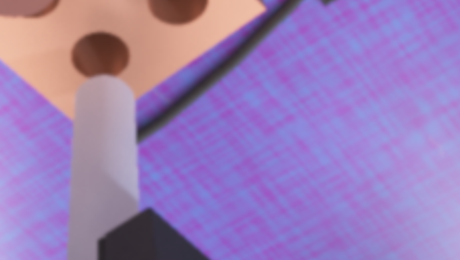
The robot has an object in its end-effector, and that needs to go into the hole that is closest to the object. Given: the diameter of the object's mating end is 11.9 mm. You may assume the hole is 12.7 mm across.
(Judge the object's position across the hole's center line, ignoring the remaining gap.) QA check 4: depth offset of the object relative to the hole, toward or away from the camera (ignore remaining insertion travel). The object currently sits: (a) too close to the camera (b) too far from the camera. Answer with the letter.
b
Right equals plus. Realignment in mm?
-0.8 mm
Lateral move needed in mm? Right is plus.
-0.8 mm
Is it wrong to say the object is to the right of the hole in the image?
No
